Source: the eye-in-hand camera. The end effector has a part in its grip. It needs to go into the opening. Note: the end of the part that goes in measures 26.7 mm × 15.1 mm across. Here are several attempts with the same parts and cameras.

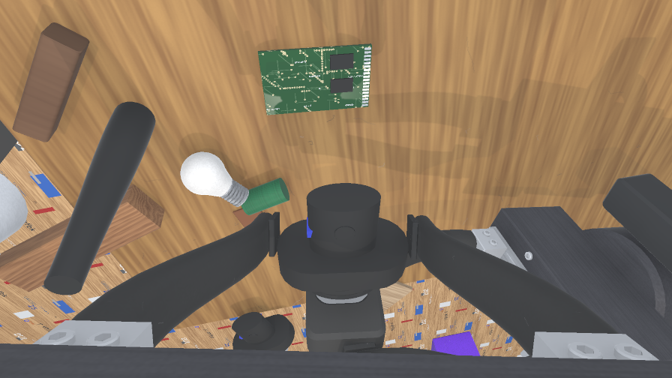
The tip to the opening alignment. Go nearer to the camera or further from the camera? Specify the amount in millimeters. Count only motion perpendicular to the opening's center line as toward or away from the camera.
0 mm
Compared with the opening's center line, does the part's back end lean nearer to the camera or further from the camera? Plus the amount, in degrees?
0°
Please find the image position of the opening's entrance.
(341, 290)
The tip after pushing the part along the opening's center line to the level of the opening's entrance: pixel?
(341, 290)
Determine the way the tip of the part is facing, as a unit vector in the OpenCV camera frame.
[0.00, 0.76, 0.65]

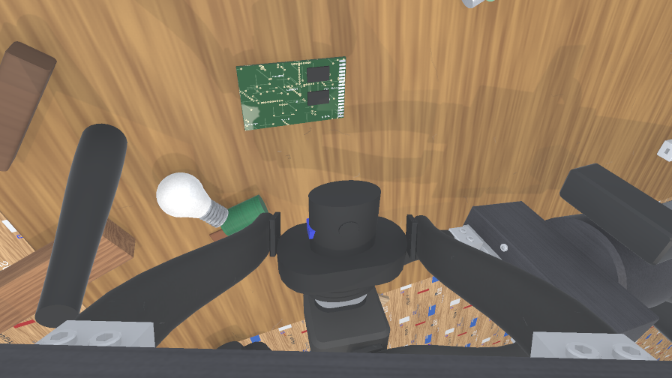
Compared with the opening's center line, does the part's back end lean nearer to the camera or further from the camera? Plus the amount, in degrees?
0°
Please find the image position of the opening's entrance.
(340, 297)
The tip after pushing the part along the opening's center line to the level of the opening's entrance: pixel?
(340, 297)
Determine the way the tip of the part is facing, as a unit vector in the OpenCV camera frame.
[-0.02, 0.80, 0.60]

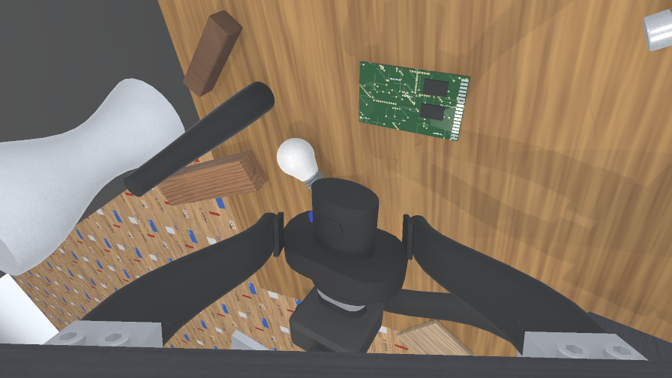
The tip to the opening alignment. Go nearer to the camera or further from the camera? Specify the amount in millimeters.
0 mm
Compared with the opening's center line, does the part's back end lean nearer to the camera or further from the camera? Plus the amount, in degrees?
0°
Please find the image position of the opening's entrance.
(342, 300)
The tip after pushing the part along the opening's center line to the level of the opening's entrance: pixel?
(342, 300)
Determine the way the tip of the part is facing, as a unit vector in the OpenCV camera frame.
[0.00, 0.80, 0.60]

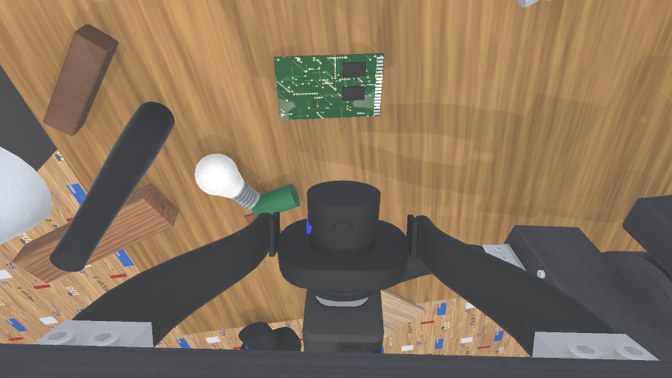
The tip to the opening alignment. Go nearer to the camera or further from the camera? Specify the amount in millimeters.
0 mm
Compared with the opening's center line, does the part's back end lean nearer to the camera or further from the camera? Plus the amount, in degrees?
0°
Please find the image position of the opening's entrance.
(341, 294)
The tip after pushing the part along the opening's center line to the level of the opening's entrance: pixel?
(341, 294)
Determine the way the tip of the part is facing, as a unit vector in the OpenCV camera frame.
[0.00, 0.80, 0.60]

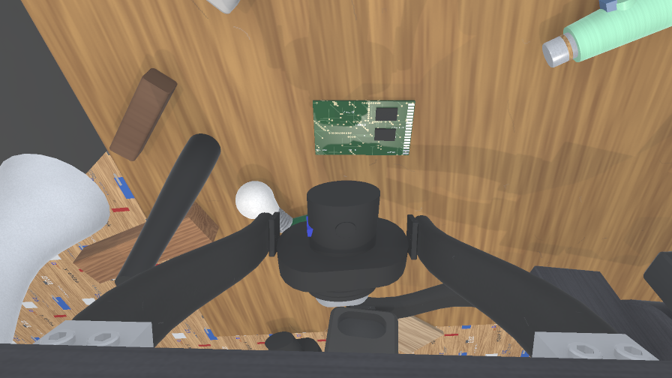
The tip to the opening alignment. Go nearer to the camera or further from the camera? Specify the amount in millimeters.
2 mm further
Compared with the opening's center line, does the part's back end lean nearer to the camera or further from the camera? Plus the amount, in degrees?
0°
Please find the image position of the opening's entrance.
(361, 324)
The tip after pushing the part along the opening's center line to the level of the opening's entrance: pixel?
(341, 326)
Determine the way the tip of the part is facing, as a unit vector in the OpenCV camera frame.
[0.00, 0.80, 0.60]

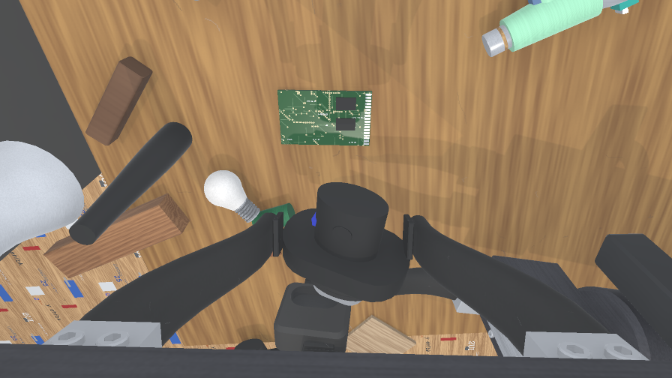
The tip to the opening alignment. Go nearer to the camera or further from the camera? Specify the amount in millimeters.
11 mm further
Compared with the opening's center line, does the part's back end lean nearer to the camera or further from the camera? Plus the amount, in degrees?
13° nearer
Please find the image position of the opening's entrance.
(315, 296)
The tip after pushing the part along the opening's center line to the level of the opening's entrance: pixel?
(337, 311)
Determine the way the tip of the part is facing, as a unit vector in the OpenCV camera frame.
[-0.08, 0.73, 0.67]
